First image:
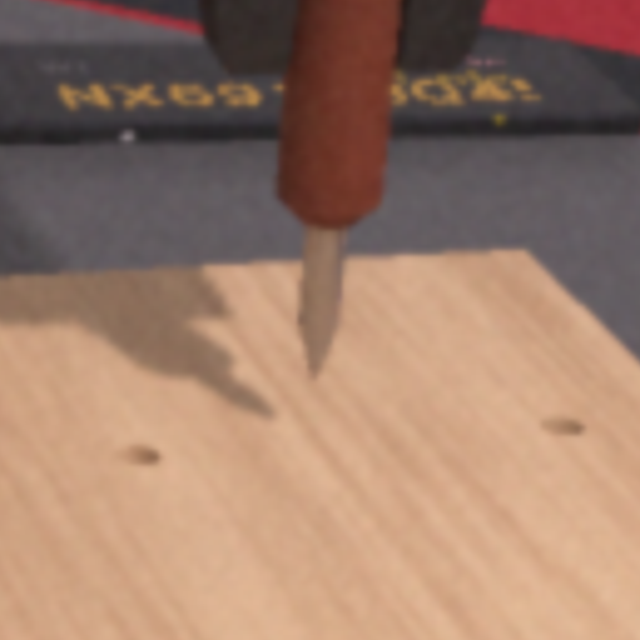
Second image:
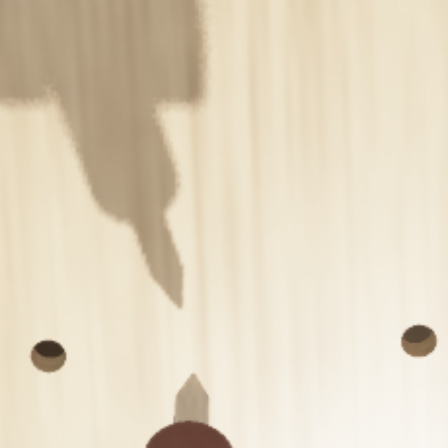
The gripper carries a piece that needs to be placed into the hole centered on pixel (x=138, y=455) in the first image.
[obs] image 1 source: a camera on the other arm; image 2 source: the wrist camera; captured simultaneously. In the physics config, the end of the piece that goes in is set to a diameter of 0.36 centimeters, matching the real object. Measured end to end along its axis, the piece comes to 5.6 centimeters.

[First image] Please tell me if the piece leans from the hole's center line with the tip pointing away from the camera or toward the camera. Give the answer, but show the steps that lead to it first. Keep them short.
If it were straight, the piece would be seen about 67° from end-on
It's seen about 65° from end-on
Its tail end leans 67 - 65 = 2° toward the camera, so its tip points away from the camera
Final answer: away

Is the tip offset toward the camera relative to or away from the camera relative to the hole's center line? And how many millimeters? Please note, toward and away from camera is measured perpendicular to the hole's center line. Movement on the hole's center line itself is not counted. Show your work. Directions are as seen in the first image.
The first image: tip at [314, 379], hole at [138, 455]
The second image: tip at [193, 375], hole at [48, 356]
Let g be the gap along the axis, d the offset away from the first image's camera, and s the offset to the right in the first image
s ≈ 14.8 mm
In the first image it looks 7.8 mm out along the axis: 0.91 g + 0.42 d - 0.01 s = 7.8
In the second image it looks -0.2 mm out along the axis: 0.46 g - 0.88 d + 0.14 s = -0.2
Solving: g = 6.1 mm, d = 5.8 mm
Final answer: away, 5.8 mm
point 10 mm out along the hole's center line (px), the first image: [146, 350]
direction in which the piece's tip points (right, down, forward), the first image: [-0.04, 0.87, 0.49]
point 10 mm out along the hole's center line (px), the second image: [41, 400]
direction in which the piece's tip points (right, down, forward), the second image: [0.04, -0.26, 0.97]
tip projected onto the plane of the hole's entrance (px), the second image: [193, 348]
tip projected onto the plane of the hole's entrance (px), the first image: [307, 442]

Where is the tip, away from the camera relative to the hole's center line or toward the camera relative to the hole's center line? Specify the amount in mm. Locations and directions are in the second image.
toward, 2.1 mm
